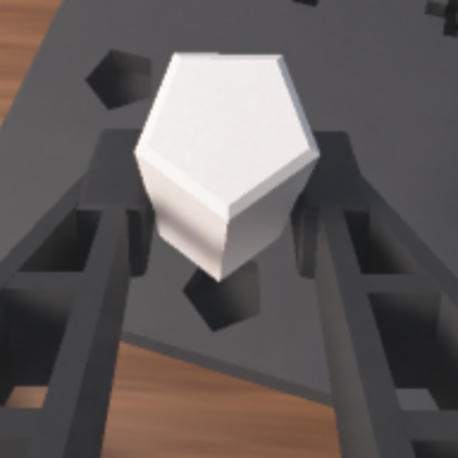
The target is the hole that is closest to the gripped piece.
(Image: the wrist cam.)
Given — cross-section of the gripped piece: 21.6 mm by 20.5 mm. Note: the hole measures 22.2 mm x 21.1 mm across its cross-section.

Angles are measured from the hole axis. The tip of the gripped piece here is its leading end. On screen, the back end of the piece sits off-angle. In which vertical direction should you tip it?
Up

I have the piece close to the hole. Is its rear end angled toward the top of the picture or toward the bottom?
Bottom

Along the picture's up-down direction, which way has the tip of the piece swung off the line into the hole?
Upward

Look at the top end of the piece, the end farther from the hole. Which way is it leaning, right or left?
Right

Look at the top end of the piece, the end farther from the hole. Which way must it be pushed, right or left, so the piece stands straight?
Left

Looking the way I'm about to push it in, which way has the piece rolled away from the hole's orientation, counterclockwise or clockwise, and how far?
Counterclockwise, 16°.

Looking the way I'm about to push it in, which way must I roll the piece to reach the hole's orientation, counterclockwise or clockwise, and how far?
Clockwise, 16°.

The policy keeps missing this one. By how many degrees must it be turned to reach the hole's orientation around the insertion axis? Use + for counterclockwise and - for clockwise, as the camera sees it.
-16°

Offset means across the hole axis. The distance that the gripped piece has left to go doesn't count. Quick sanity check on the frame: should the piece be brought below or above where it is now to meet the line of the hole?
Above

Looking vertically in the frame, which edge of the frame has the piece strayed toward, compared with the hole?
The bottom edge
